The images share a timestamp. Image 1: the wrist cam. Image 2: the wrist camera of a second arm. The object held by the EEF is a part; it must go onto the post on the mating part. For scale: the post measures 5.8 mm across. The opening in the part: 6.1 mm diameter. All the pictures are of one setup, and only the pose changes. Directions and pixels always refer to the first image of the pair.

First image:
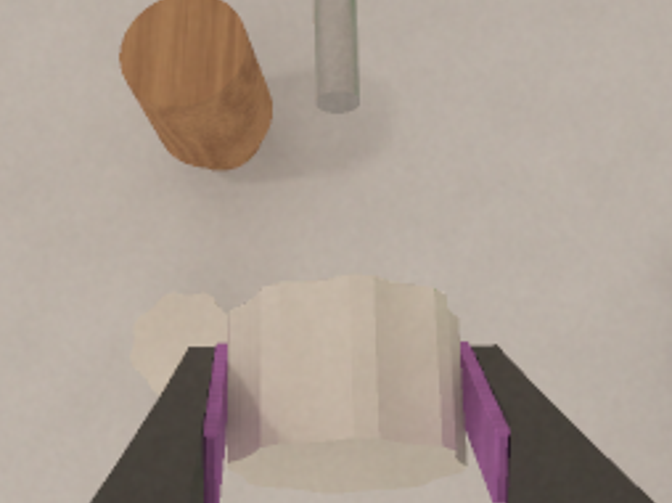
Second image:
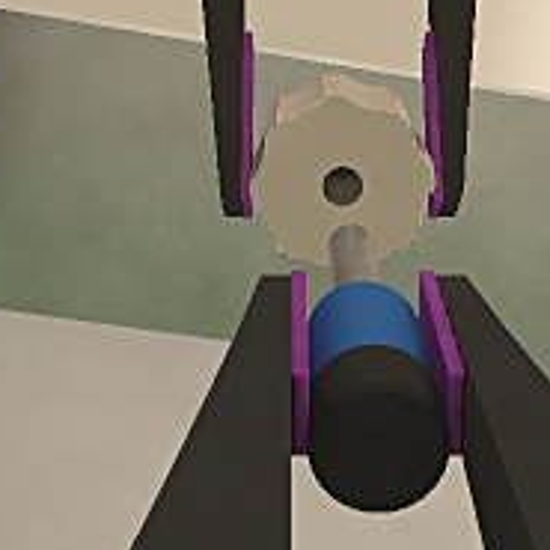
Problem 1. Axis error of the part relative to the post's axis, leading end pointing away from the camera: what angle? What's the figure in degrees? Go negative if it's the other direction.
0

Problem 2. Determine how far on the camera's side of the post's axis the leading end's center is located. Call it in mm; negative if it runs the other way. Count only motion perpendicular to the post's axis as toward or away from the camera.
0.0
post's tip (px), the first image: [337, 102]

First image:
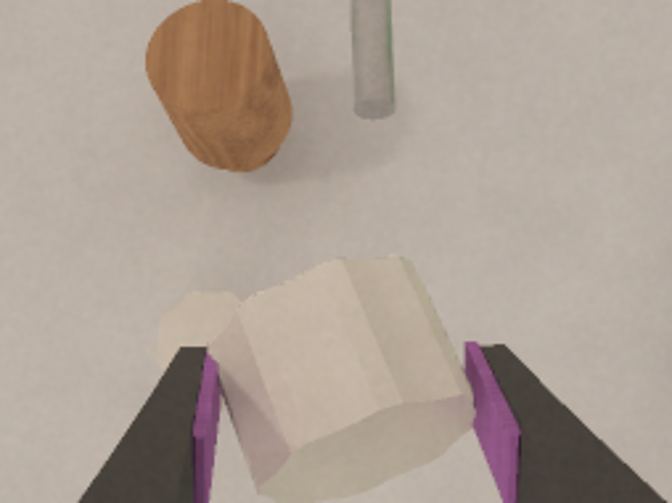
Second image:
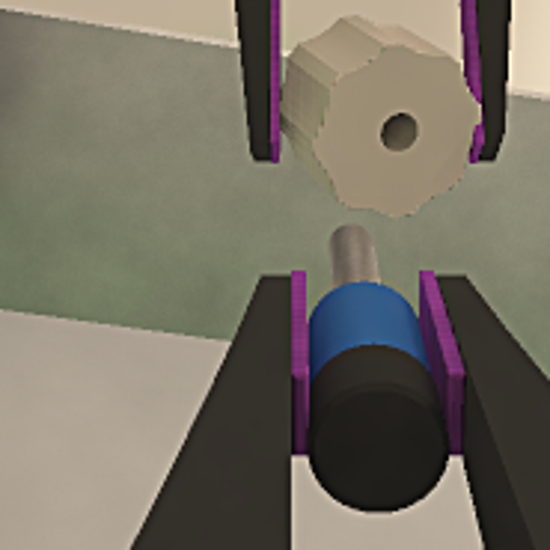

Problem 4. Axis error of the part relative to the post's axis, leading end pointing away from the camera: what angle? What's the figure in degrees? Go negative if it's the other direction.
5

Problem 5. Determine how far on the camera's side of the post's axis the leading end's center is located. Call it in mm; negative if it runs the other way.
8.1
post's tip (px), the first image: [374, 109]

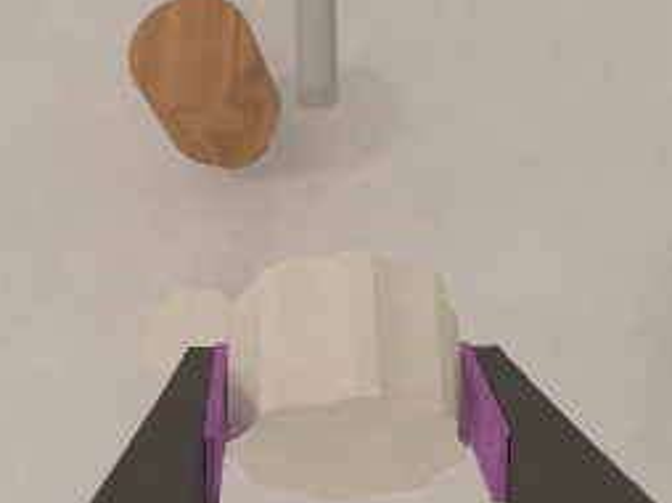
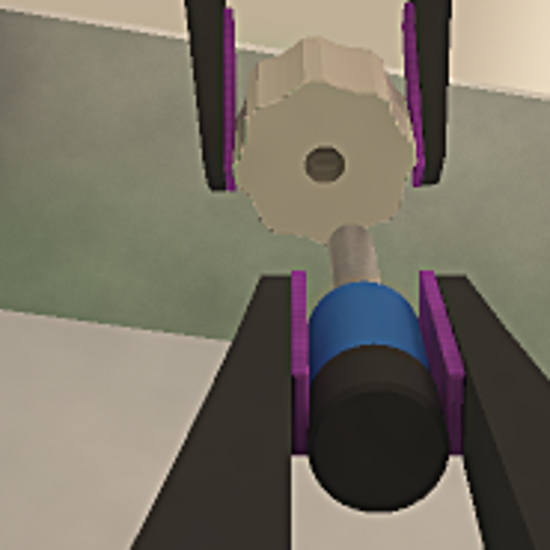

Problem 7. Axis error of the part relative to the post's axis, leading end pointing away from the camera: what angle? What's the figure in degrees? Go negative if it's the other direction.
11

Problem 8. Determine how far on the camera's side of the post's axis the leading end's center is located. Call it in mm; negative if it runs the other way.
2.8
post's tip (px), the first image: [317, 98]

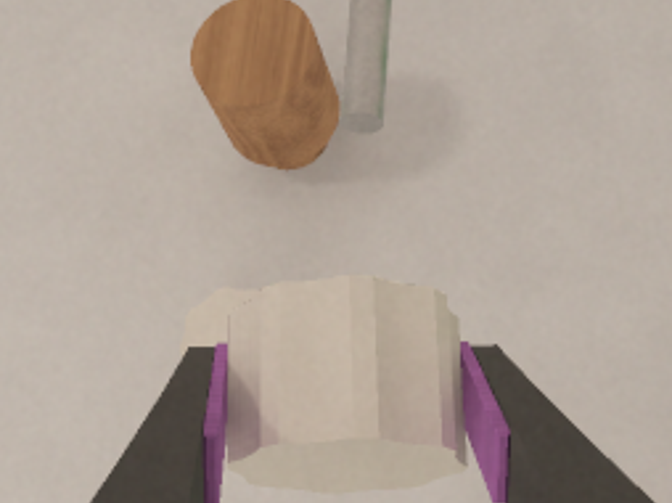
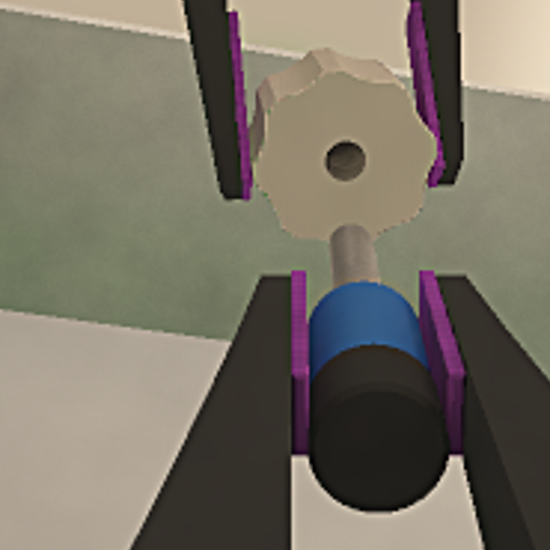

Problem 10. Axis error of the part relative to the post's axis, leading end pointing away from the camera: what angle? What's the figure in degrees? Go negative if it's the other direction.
1

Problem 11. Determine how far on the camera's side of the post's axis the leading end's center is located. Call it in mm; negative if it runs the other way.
4.1
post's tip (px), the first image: [361, 123]
